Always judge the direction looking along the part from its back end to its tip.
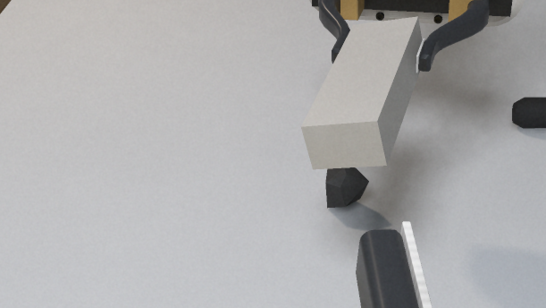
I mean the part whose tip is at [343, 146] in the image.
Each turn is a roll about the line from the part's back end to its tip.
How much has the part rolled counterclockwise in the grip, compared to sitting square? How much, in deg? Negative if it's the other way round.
-11
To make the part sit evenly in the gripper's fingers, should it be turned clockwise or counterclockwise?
counterclockwise
